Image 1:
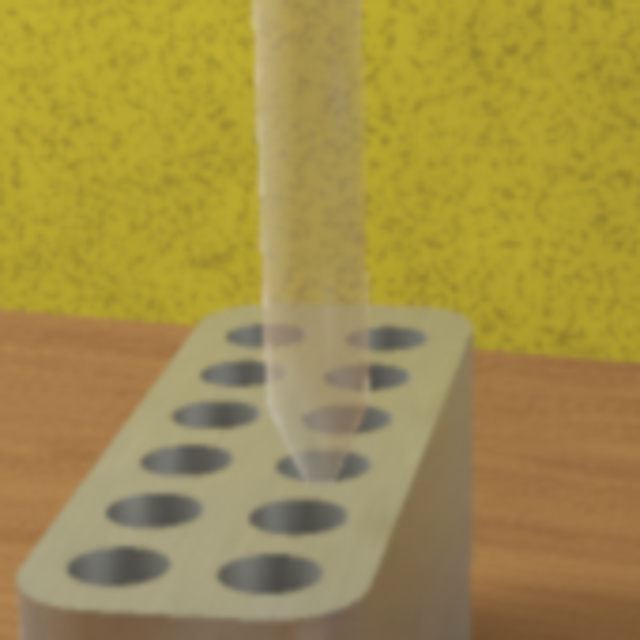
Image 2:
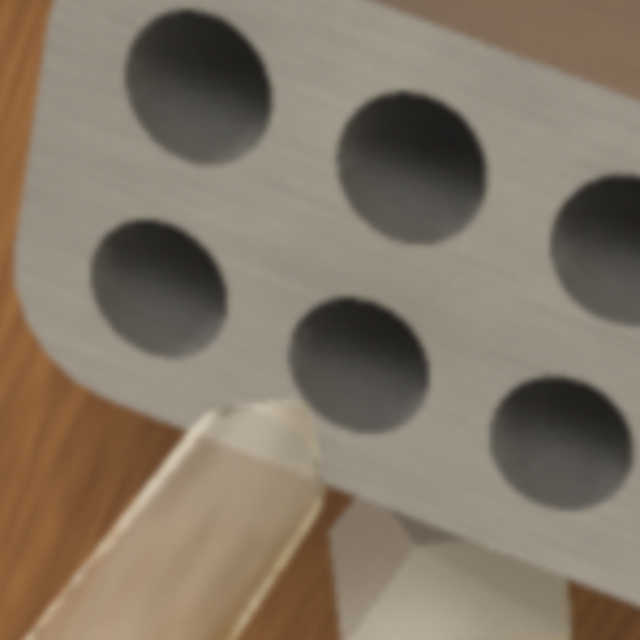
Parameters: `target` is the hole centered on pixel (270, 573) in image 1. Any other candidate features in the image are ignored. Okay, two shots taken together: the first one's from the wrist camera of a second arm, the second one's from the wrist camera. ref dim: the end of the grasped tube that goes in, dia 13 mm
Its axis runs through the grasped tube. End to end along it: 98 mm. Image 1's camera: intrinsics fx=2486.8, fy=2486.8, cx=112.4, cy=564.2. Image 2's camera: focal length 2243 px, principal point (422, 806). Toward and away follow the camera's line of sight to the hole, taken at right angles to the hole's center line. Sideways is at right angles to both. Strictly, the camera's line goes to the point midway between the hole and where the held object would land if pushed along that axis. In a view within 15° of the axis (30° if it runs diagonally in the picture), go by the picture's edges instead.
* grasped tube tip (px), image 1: (320, 485)
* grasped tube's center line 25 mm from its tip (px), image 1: (315, 302)
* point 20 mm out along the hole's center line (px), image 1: (265, 424)
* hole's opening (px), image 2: (158, 290)
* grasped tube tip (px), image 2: (295, 416)
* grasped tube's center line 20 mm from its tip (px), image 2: (218, 522)
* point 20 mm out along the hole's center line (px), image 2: (71, 385)
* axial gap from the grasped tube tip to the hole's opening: 6 mm
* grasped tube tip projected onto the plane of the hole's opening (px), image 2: (315, 387)
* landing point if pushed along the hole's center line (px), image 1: (321, 527)
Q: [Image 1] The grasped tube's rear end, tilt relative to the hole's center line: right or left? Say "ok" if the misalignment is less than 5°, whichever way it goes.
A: ok
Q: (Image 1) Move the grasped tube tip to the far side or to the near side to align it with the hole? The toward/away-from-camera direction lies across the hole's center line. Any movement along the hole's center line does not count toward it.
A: near side
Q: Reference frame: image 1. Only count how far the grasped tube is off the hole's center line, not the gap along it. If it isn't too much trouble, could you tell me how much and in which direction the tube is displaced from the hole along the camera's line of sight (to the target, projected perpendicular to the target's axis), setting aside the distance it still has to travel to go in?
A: 15 mm away from the camera
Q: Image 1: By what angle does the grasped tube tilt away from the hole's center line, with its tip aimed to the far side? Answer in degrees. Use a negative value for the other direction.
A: 0
